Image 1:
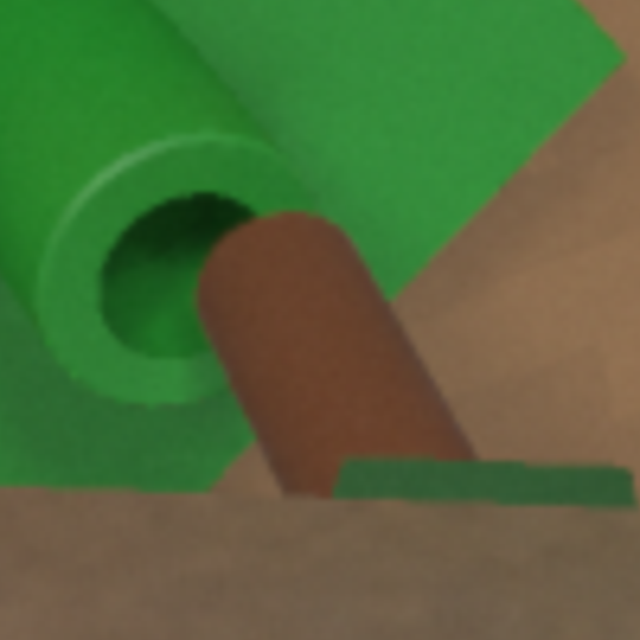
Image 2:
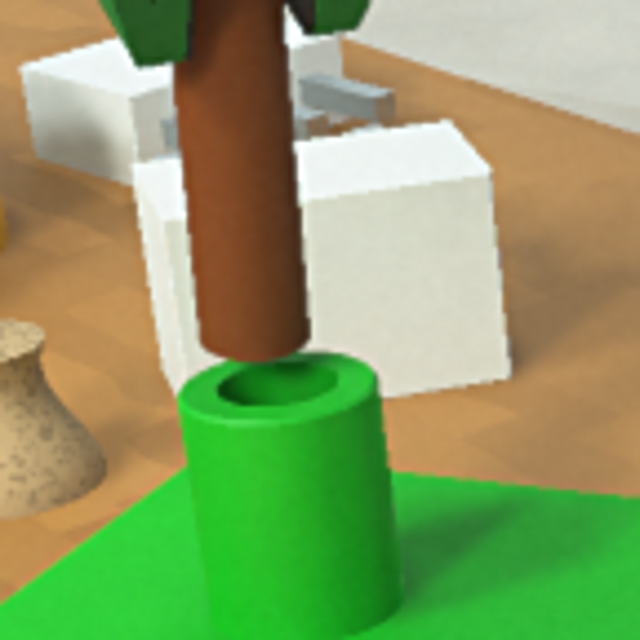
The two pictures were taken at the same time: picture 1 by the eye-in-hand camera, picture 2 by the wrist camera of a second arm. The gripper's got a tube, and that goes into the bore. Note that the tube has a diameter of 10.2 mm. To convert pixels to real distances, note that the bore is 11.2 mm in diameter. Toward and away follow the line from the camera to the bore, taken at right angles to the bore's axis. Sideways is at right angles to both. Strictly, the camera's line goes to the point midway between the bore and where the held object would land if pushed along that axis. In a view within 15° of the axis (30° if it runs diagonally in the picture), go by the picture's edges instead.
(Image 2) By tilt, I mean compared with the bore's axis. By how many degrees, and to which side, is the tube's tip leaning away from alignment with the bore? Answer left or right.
2 degrees, left

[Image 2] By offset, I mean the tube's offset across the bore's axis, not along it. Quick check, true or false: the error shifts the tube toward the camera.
False

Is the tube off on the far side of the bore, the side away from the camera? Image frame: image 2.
Yes

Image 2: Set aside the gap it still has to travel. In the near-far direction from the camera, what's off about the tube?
It's too far from the camera.

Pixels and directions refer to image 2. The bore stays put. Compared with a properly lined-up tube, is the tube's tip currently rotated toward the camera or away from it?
The tip is rotated 7° away from the camera.

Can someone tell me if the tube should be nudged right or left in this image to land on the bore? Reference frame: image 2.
It should be nudged right.

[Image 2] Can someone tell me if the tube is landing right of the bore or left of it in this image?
It's landing left of it.
